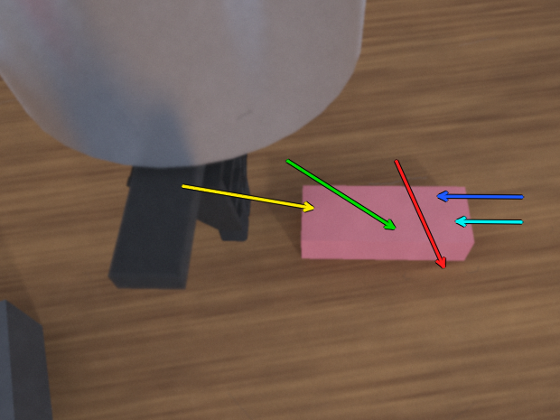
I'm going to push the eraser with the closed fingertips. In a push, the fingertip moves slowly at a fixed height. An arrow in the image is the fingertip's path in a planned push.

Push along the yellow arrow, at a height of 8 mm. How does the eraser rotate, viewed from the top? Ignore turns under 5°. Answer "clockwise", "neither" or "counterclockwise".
neither
